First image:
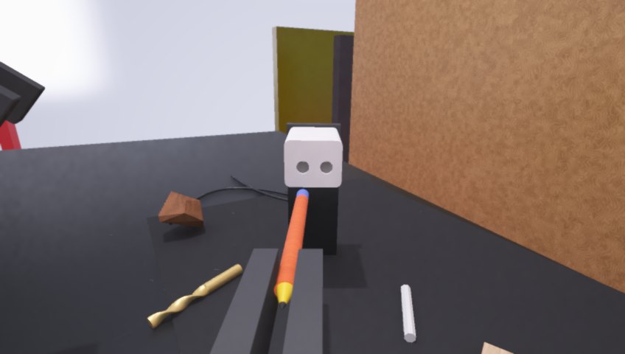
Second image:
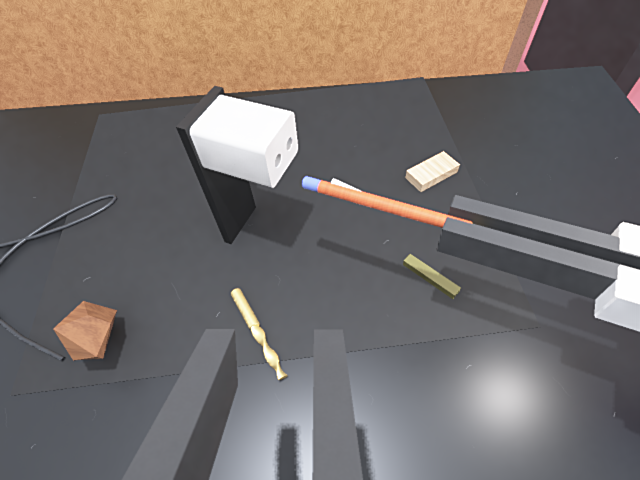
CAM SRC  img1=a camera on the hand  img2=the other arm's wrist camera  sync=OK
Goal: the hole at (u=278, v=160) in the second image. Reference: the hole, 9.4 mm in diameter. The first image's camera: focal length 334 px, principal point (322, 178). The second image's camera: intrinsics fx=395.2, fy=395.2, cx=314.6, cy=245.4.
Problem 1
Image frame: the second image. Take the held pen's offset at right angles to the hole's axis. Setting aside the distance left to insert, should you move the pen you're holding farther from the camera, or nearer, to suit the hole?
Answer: Nearer
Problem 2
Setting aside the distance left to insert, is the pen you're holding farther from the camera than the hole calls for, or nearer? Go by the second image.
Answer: Farther
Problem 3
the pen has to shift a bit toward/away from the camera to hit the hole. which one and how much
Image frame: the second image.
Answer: toward, 11.7 mm
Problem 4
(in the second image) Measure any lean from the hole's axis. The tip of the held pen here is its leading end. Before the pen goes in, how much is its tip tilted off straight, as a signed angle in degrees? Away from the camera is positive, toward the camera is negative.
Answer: +2.5°
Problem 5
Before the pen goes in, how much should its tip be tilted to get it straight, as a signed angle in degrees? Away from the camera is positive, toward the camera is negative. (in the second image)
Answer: -2.5°
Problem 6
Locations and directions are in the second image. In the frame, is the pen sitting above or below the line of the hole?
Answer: Below
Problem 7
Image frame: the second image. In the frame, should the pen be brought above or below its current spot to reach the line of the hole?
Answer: Above
